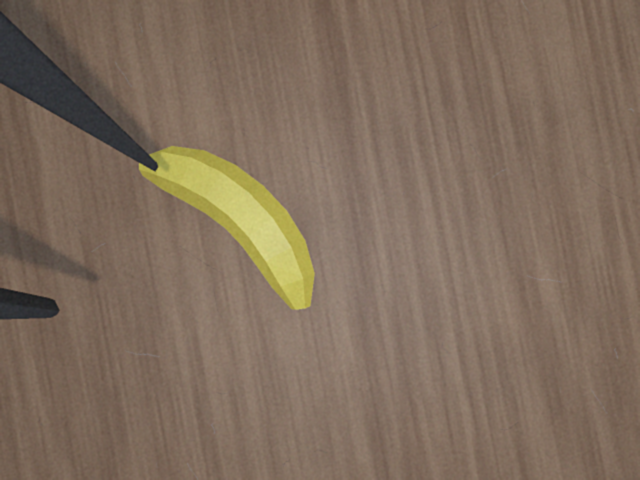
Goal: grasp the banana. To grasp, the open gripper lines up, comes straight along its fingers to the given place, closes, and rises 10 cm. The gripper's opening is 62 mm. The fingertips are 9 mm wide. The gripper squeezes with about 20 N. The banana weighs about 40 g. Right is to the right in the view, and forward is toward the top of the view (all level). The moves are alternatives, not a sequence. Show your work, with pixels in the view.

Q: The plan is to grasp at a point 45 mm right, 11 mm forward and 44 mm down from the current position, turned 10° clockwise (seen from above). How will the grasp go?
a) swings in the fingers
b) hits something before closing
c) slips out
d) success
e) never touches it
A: Open fingertips: (203, 261) and (291, 171)
Their height above the table: 9 mm
Way in: clear.
The fingers overlap it by 22 mm from their tips.
Width at the pads: 27 mm
Once gripped, the pads press on it about 5° from head-on.
Weight: about 40 g
Center of mass: (238, 213)
The pads can hold that.
Answer: d

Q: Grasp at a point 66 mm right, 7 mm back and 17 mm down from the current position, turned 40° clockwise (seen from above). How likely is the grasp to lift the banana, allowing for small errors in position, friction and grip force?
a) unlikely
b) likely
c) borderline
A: Open fingertips: (213, 274) and (354, 233)
Their height above the table: 36 mm
Way in: clear.
Between the pads: nothing. They close 14 mm short of it.
Answer: a

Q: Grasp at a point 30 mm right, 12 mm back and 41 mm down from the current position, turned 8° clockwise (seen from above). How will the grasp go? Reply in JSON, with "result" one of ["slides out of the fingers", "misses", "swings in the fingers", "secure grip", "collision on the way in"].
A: Open fingertips: (171, 311) and (257, 215)
Their height above the table: 12 mm
Way in: a finger hits the banana at (233, 195).
Answer: {"result": "collision on the way in"}

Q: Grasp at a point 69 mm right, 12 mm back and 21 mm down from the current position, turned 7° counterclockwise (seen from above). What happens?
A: Open fingertips: (259, 330) and (324, 201)
Their height above the table: 32 mm
Way in: clear.
Between the pads: nothing. They close 11 mm to the side of it.
Answer: The fingers miss it, and close on air.

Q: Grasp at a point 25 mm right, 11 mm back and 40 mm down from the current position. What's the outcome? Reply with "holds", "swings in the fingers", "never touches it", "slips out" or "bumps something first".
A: Open fingertips: (167, 315) and (240, 209)
Their height above the table: 13 mm
Way in: a finger hits the banana at (215, 191).
Answer: bumps something first
